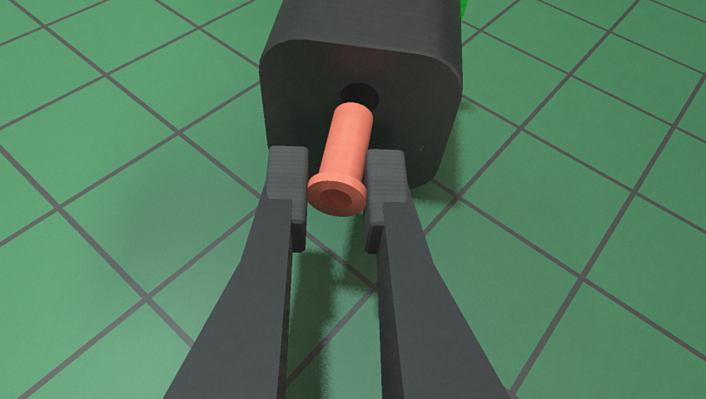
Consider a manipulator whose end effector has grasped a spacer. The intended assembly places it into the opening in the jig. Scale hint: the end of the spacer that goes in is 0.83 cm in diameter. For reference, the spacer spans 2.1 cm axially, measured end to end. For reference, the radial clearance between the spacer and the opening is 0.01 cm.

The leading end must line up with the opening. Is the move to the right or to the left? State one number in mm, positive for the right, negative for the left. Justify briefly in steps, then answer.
Leading end at (353, 117), opening at (359, 98)
Gap along the axis ≈ 6.2 mm
Pushed straight in, it lands at (356, 97)
Its miss has a component of 2.7 px to the left
Scale that way ≈ 4.61 px/mm
Offset = 2.7 / 4.61 = 0.6 mm
Answer: 0.6
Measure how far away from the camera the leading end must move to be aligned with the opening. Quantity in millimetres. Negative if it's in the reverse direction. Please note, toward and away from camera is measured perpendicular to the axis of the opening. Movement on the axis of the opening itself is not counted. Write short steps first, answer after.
Leading end at (353, 117), opening at (359, 98)
Gap along the axis ≈ 6.2 mm
Pushed straight in, it lands at (356, 97)
Its miss has a component of 0.0 px nearer to the camera
Scale that way ≈ 3.54 px/mm
Offset = 0.0 / 3.54 = 0.0 mm
Answer: 0.0
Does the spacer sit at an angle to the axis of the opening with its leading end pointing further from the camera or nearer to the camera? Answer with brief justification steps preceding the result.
Leading end at (353, 117)
20 mm back along its center line: (336, 193)
If it were straight, that would be at (340, 192)
The difference has a component of 1.9 px further from the camera
At about 3.27 px/mm, that's 1.9 / 3.27 = 0.6 mm
Its back end leans asin(0.6 / 20) = 2° that way, so its leading end points nearer to the camera
Answer: nearer
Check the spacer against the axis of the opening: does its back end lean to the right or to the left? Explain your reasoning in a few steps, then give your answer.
Leading end at (353, 117)
20 mm back along its center line: (336, 193)
If it were straight, that would be at (340, 192)
The difference has a component of 3.2 px to the left
At about 5.44 px/mm, that's 3.2 / 5.44 = 0.6 mm
Its back end leans asin(0.6 / 20) = 2° that way, so its leading end points to the right
Answer: left
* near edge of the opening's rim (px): (362, 82)
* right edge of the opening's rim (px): (378, 101)
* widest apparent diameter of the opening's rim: 39 px
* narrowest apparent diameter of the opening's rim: 30 px
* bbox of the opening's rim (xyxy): [340, 82, 379, 113]
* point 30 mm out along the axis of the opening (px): (340, 209)
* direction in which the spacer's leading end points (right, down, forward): [0.15, -0.81, 0.57]
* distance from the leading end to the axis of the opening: 0.6 mm
